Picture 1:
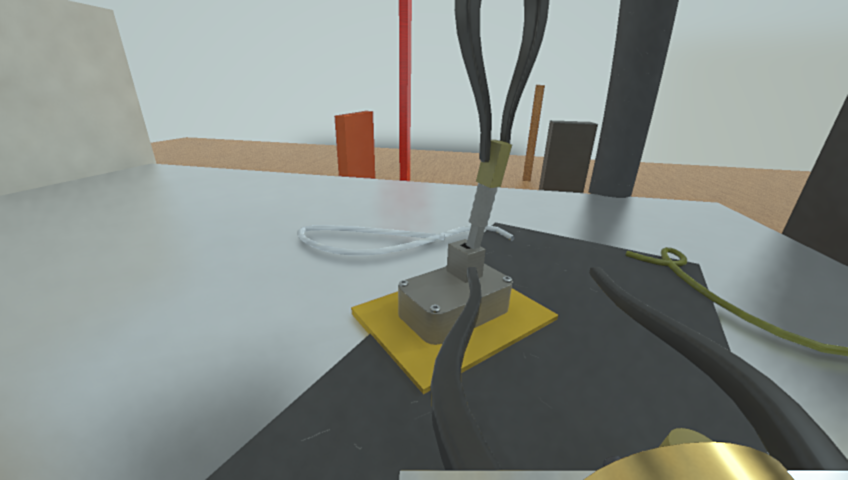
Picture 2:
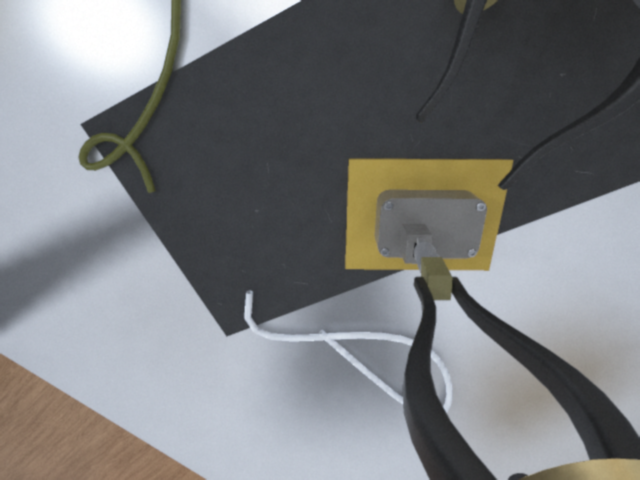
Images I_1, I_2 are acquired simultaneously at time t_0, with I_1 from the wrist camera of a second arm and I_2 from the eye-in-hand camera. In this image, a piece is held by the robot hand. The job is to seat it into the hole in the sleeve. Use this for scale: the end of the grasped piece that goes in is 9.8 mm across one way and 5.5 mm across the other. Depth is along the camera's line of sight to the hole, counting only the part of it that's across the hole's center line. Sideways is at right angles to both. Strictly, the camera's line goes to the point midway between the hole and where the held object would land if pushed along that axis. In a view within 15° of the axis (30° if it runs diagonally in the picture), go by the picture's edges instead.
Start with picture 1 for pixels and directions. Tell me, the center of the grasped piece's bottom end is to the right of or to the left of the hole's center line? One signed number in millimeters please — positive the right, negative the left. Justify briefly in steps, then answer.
Tip at (472, 246), hole at (466, 246)
Gap along the axis ≈ 2.2 mm
Pushed straight in, it lands at (471, 249)
Its miss has a component of 5.4 px to the right
Scale that way ≈ 1.39 px/mm
Offset = 5.4 / 1.39 = 3.9 mm
Answer: +3.9

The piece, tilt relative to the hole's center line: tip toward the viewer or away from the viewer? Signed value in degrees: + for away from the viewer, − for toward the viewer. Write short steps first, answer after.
If it were straight, the piece would be seen about 66° from end-on
It's seen about 66° from end-on
Its tail end leans 66 - 66 = 0°
Answer: 0

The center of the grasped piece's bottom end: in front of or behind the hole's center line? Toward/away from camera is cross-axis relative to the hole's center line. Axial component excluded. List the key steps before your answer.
Picture 1: tip at (472, 246), hole at (466, 246)
Picture 2: tip at (420, 243), hole at (418, 250)
Let g be the gap along the axis, d the offset away from picture 1's camera, and s the offset to the right in picture 1
s ≈ 3.9 mm
In picture 1 it looks 0.2 mm out along the axis: 0.91 g + 0.41 d = 0.2
In picture 2 it looks 3.3 mm across the axis (right is positive): -0.97 d - 0.26 s = 3.3
Solving: g = 2.2 mm, d = -4.4 mm
Answer: in front

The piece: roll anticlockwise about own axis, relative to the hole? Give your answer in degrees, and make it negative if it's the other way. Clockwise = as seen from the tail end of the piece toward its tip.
+4

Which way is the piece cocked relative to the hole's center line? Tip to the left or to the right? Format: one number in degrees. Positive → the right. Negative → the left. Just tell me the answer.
-9

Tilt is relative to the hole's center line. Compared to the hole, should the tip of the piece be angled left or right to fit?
Right.

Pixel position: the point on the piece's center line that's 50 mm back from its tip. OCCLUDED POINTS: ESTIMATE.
(489, 179)

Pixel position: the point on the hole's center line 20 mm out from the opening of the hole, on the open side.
(468, 220)

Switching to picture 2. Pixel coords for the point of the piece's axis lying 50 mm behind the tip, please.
(432, 270)

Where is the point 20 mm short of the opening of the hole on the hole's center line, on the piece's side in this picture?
(425, 262)

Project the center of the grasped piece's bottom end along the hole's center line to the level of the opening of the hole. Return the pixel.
(420, 242)

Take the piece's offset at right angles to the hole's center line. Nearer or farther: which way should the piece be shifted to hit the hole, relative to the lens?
Farther

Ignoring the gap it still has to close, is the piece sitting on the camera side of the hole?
Yes

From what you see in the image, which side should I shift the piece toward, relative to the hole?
The left
